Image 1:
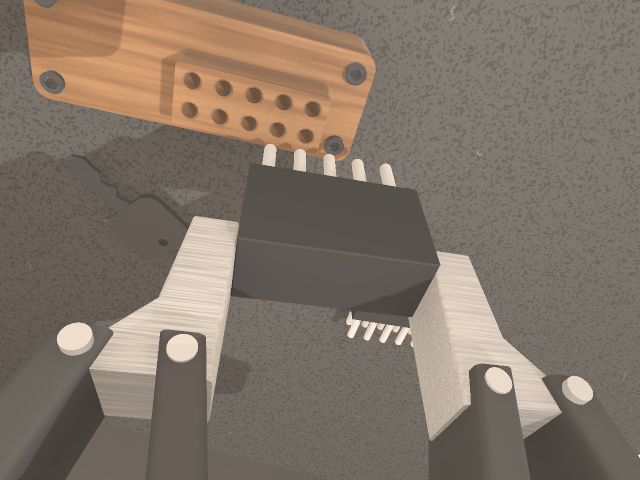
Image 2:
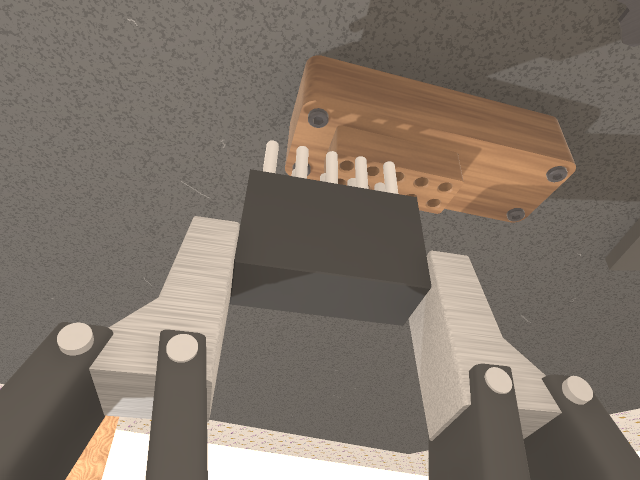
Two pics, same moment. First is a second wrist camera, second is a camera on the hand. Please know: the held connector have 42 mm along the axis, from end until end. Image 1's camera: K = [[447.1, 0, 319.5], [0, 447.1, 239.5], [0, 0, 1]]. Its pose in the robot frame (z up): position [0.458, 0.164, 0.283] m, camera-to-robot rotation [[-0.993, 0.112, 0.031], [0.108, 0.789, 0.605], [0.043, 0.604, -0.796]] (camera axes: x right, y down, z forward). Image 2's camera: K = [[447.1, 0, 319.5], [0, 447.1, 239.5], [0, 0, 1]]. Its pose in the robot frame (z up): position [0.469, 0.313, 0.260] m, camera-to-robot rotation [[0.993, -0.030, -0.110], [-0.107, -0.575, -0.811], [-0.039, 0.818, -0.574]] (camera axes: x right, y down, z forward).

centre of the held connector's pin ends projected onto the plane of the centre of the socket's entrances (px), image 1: [324, 159]
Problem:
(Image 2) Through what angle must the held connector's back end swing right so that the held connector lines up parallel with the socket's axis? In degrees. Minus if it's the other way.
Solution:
-1
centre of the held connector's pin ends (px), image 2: [328, 166]
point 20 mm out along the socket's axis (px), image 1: [244, 142]
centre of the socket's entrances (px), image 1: [251, 110]
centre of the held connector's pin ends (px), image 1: [325, 171]
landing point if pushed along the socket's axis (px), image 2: [329, 148]
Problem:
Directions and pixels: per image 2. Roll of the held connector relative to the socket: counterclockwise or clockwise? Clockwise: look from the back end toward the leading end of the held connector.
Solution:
counterclockwise
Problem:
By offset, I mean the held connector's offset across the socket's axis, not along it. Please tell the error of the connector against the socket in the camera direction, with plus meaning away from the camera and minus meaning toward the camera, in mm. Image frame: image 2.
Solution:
-17 mm
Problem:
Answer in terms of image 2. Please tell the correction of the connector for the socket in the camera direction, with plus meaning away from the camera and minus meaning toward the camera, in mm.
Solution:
+17 mm
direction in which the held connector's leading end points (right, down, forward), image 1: [-0.03, -0.66, 0.75]
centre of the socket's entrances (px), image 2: [392, 186]
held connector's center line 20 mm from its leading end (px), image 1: [328, 215]
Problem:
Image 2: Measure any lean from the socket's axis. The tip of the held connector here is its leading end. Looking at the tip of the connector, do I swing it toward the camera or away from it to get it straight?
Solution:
Toward
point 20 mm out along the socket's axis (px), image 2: [396, 238]
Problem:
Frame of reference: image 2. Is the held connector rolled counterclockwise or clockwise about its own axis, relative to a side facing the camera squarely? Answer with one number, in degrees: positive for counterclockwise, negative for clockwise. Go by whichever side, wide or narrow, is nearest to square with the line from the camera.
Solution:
-12
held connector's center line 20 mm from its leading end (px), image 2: [327, 220]
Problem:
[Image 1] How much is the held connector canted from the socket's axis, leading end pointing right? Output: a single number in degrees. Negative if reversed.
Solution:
1
